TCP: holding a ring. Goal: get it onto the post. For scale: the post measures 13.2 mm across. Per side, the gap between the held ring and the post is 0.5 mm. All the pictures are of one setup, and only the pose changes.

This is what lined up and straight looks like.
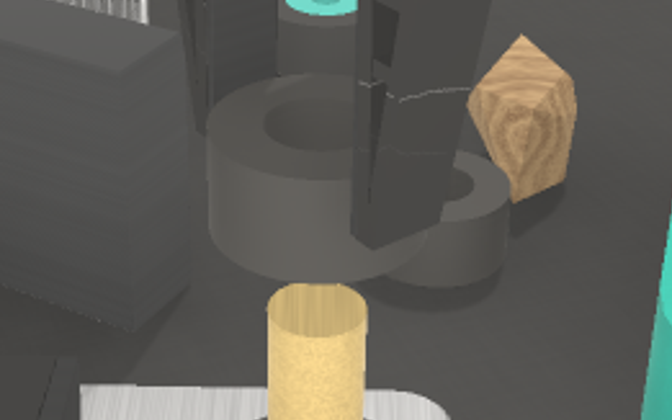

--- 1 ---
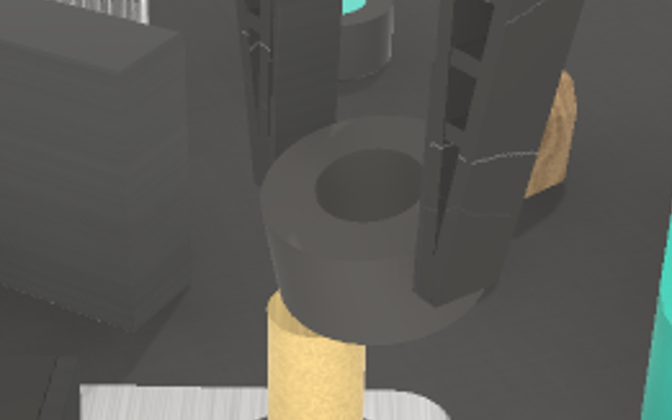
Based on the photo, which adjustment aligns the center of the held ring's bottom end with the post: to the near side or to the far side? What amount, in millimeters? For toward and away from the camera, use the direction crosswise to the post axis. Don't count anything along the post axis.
Near side, 2 mm
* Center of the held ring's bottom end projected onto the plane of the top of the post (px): (382, 302)
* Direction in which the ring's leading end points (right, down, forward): [0.16, 0.77, 0.62]

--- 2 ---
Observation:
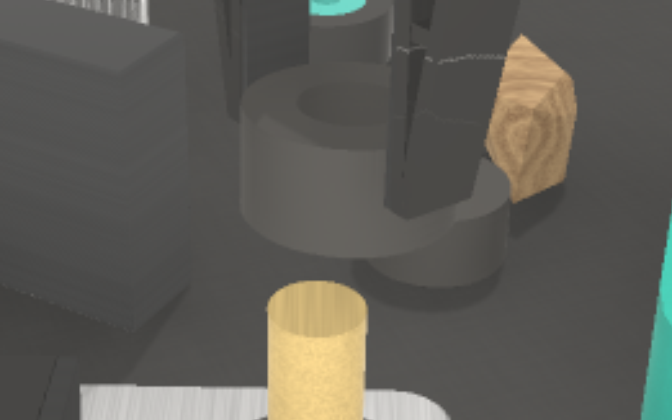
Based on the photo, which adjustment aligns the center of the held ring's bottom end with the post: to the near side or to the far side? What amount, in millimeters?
Near side, 3 mm
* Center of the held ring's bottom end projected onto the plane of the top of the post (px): (346, 296)
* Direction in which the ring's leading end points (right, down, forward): [-0.02, 0.90, 0.43]

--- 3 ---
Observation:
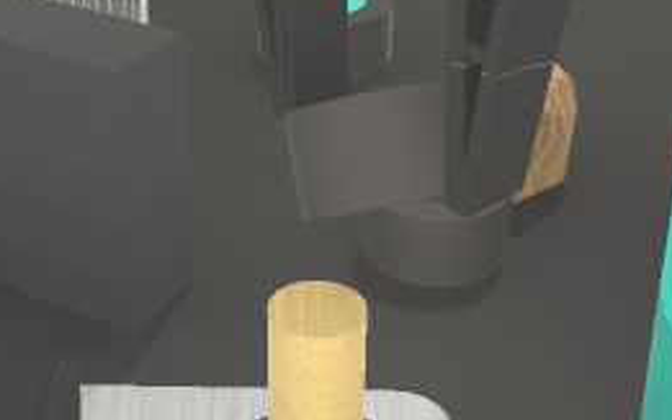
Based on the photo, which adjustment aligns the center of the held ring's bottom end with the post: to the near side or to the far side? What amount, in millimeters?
Near side, 10 mm
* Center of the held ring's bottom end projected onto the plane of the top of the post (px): (402, 269)
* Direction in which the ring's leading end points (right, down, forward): [0.17, 0.98, -0.04]

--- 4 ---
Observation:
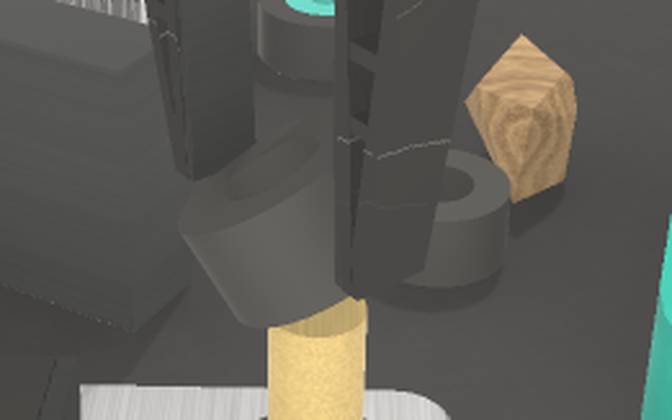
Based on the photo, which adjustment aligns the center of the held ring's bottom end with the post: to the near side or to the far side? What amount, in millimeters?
Far side, 2 mm
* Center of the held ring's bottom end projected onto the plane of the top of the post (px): (329, 318)
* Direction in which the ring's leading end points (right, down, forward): [0.51, 0.81, 0.29]
